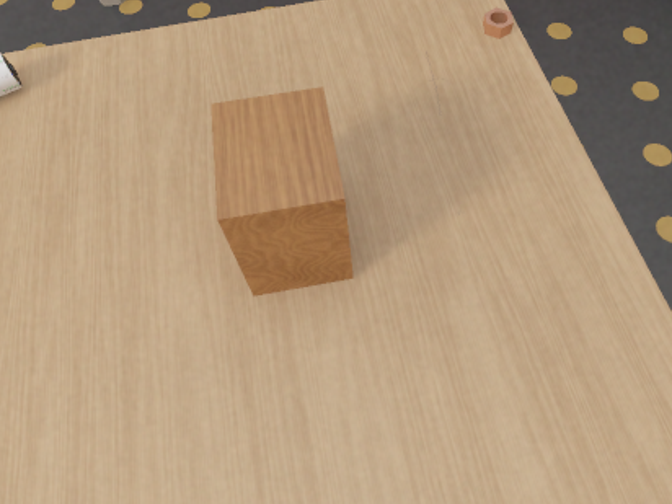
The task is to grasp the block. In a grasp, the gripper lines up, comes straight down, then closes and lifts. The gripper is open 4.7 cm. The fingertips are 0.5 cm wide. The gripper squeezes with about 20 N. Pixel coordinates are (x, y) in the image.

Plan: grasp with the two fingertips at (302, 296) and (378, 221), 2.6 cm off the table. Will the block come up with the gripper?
No.
